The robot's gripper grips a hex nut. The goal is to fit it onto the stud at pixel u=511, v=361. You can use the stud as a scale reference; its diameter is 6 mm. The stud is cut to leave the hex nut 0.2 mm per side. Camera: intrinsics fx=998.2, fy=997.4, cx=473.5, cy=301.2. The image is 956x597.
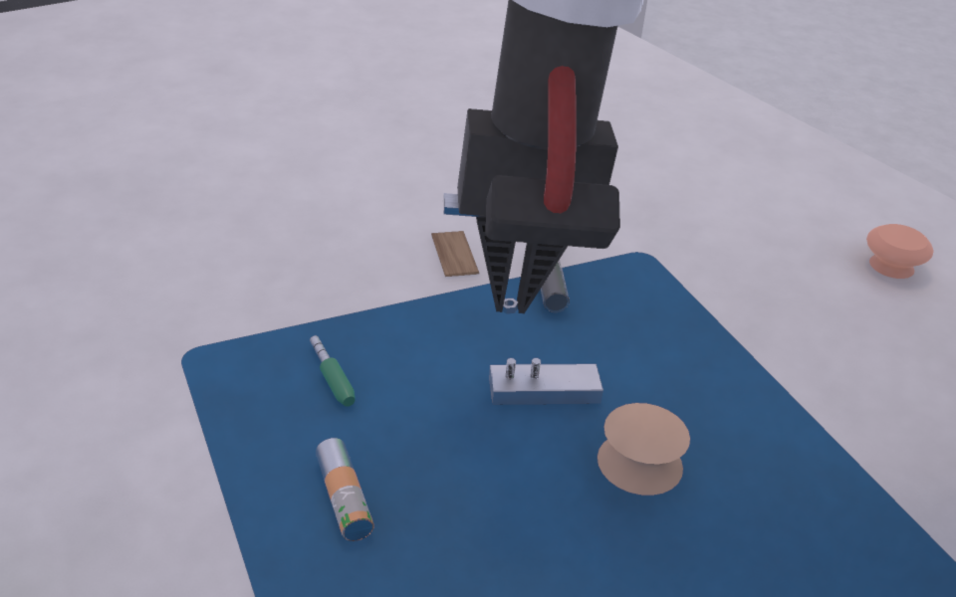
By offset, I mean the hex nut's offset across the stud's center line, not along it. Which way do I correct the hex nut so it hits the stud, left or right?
right
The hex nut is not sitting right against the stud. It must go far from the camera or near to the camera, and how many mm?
Near to the camera, by 15.1 mm.
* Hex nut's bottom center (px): (509, 309)
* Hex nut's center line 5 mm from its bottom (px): (509, 303)
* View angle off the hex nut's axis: 52°
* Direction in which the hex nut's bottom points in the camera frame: [0.04, 0.80, 0.61]
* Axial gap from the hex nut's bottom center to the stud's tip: 30.4 mm
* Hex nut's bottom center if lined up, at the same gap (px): (515, 324)
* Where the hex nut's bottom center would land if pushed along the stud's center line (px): (505, 345)
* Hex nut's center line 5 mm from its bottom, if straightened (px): (510, 303)
